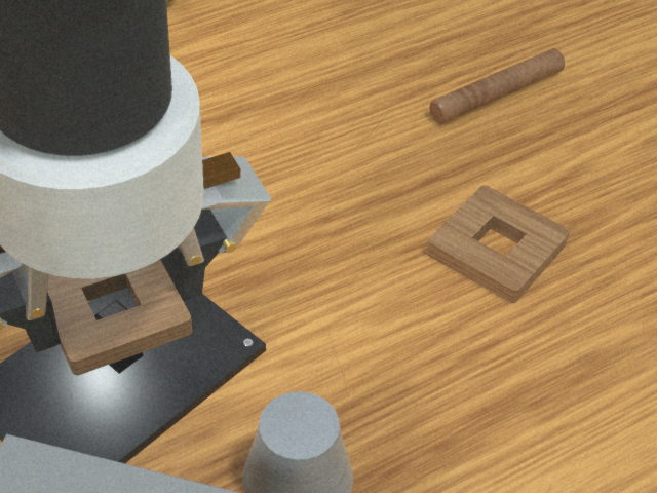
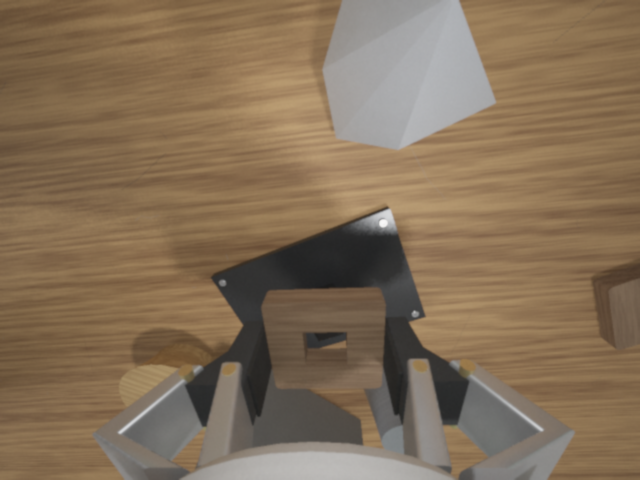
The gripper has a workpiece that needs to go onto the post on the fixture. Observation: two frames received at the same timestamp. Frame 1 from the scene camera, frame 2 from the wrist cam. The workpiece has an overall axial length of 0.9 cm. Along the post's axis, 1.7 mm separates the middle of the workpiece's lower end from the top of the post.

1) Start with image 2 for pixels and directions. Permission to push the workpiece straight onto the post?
Not yet. Twist the workpiece 19.8° anticlockwise, as seen from its rear end. Then push it straight on.
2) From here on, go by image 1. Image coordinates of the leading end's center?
(113, 310)
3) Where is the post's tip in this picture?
(114, 313)
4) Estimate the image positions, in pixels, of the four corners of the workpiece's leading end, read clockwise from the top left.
(35, 288), (149, 250), (194, 333), (74, 377)
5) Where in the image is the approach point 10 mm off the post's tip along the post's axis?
(111, 298)
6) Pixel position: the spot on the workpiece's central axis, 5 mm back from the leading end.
(112, 303)
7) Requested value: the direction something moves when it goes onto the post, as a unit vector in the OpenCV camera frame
[-0.03, 0.68, 0.74]
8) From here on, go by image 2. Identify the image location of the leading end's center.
(325, 333)
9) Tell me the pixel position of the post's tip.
(325, 331)
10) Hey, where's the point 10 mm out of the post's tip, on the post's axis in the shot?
(325, 347)
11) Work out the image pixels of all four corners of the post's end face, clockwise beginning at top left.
(312, 326), (331, 321), (338, 335), (320, 340)
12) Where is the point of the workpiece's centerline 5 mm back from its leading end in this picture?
(325, 341)
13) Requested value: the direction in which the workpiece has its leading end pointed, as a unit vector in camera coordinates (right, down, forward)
[0.04, -0.39, 0.92]
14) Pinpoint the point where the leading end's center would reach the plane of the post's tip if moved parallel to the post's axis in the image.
(325, 330)
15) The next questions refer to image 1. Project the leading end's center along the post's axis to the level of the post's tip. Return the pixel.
(114, 313)
